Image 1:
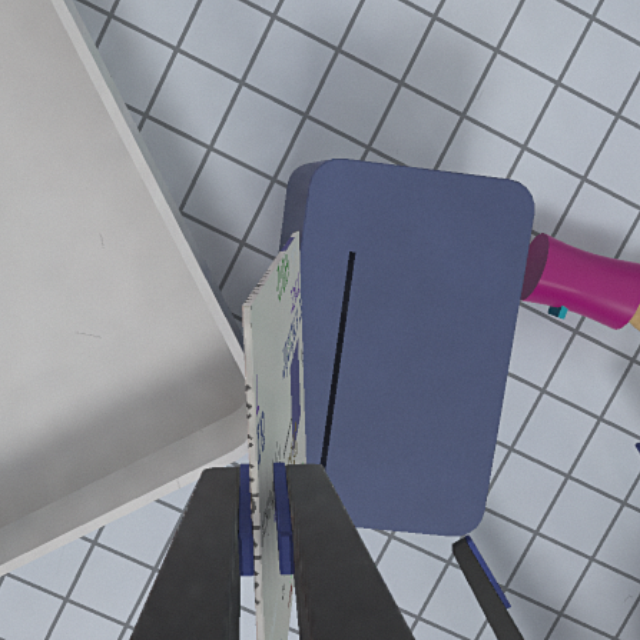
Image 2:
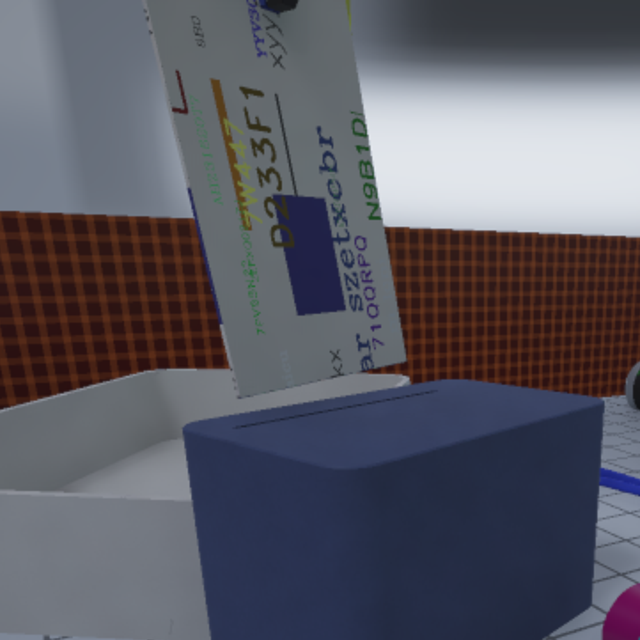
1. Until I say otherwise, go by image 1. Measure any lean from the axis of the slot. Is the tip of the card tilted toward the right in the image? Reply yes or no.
yes
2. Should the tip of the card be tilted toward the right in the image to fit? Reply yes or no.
no
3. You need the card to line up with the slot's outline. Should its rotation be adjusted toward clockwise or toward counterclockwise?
It should be adjusted toward clockwise.
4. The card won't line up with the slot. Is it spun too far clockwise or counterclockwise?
It's spun 9° too far counterclockwise.
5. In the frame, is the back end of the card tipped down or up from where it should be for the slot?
down
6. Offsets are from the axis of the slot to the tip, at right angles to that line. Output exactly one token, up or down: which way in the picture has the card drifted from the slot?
up
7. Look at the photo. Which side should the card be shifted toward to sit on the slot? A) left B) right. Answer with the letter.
B
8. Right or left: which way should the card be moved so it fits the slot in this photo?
right
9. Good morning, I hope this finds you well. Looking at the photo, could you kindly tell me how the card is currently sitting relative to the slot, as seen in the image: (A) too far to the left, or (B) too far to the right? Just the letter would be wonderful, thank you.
A
